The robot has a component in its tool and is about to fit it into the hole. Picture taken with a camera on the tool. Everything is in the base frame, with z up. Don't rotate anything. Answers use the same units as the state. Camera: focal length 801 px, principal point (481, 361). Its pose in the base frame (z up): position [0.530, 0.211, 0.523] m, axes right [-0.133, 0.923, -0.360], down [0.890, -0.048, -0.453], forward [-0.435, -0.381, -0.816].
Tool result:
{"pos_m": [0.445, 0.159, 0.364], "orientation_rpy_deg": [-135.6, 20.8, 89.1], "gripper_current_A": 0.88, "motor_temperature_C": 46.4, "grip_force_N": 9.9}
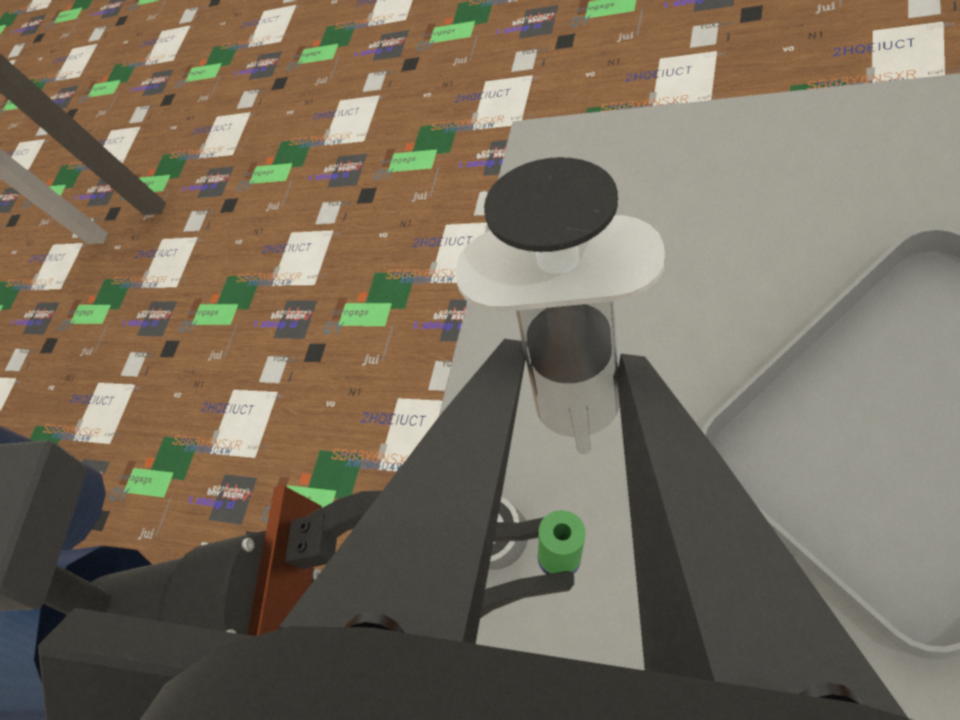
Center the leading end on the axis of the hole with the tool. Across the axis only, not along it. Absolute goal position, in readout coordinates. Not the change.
[0.452, 0.156, 0.366]

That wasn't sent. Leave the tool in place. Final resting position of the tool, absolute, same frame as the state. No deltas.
[0.445, 0.159, 0.364]
